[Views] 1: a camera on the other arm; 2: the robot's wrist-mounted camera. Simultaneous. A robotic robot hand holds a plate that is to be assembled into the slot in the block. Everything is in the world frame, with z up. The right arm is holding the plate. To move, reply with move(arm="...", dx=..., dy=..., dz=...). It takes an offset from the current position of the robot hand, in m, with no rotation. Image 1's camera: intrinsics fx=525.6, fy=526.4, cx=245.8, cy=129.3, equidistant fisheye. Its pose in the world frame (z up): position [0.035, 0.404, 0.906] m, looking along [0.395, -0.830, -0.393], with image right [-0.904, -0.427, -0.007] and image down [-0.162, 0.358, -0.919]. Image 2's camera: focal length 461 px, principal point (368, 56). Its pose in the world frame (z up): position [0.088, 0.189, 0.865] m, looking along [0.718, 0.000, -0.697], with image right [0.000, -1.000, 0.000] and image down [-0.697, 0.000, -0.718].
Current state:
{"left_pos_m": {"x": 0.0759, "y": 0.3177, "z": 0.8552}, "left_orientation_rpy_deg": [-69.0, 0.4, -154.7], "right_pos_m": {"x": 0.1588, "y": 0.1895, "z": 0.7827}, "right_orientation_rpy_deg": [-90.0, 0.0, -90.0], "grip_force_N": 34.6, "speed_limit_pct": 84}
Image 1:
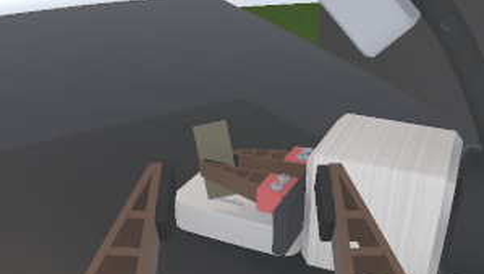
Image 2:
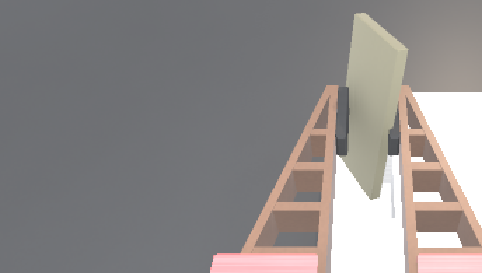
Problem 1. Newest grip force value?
34.6 N
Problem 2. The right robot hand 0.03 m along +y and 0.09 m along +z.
move(arm="right", dx=0.0000, dy=0.0300, dz=0.0900)
